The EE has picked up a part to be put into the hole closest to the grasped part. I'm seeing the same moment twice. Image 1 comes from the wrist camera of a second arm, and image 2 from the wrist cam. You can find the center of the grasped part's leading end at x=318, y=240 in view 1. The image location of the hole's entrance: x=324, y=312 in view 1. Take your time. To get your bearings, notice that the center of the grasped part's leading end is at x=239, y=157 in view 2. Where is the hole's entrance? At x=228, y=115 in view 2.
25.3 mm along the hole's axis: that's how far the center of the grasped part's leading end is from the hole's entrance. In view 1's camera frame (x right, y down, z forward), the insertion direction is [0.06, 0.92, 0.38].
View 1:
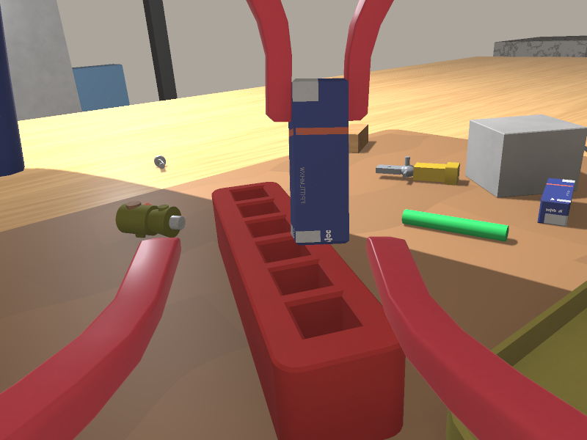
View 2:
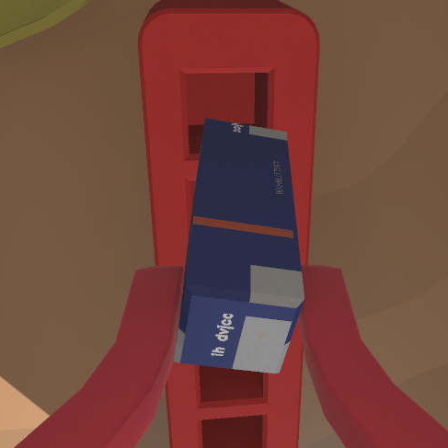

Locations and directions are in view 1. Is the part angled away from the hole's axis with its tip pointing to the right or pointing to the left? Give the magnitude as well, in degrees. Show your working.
Tip at x=318, y=240
30 mm back along its center line: x=317, y=141
If it were straight, that would be at x=314, y=144
The difference has a component of 2.9 px to the right
At about 3.43 px/mm, that's 2.9 / 3.43 = 0.8 mm
Its tail end leans asin(0.8 / 30) = 2° that way, so its tip points to the left
Final answer: left, 2°

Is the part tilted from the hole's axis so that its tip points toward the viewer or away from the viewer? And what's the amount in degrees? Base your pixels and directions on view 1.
toward, 14°

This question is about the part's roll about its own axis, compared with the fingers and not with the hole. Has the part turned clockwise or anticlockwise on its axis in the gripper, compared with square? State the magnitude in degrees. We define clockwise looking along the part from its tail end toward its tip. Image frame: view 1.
clockwise, 10°

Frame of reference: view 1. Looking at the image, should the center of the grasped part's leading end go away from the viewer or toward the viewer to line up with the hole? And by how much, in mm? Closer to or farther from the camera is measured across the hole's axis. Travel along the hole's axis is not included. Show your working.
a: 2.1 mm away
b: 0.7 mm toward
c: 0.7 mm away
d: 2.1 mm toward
View 1: tip at x=318, y=240, hole at x=324, y=312
View 2: tip at x=239, y=157, hole at x=228, y=115
Let g be the gap along the axis, d the offset away from view 1's camera, and s the offset to the right in view 1
s ≈ -0.9 mm
In view 1 it looks 22.1 mm out along the axis: 0.83 g + 0.56 d = 22.1
In view 2 it looks 8.5 mm out along the axis: 0.25 g + 0.81 d - 0.53 s = 8.5
Solving: g = 25.2 mm, d = 2.1 mm
Final answer: d

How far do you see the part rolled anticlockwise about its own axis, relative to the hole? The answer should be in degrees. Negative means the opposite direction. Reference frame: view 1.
-10

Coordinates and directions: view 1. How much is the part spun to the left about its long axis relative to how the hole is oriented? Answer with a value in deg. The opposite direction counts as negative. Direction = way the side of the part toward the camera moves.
10
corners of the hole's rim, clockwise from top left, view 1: x=288, y=303, x=341, y=292, x=363, y=323, x=305, y=336
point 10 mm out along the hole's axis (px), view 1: x=323, y=286
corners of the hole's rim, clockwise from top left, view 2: x=185, y=74, x=268, y=73, x=267, y=153, x=189, y=155
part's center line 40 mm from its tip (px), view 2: x=236, y=299
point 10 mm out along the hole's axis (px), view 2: x=231, y=126
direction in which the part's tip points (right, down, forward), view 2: [-0.02, -0.64, 0.77]
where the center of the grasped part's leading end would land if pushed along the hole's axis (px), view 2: x=229, y=124
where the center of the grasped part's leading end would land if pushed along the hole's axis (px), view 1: x=321, y=309
